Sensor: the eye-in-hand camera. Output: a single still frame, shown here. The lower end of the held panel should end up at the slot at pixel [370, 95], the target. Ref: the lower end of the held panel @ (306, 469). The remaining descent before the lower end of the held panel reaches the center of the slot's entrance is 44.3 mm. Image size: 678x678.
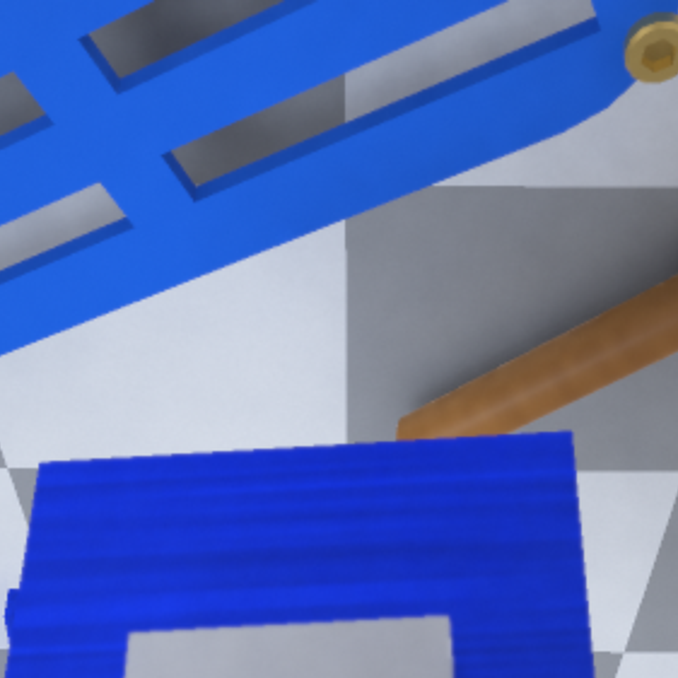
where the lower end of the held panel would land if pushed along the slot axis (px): (315, 130)
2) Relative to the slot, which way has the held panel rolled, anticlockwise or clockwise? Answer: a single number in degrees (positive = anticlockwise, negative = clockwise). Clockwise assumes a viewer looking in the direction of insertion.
-20
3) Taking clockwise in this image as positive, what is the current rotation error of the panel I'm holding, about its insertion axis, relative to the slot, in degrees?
+20°
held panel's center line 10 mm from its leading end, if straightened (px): (303, 564)
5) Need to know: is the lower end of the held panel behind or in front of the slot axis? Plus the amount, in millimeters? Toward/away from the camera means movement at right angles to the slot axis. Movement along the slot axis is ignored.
4.0 mm behind
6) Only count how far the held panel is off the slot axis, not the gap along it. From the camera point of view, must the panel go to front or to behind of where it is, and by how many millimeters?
To front, 4.0 mm
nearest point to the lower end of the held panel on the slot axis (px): (372, 438)
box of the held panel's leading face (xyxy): [39, 428, 572, 506]
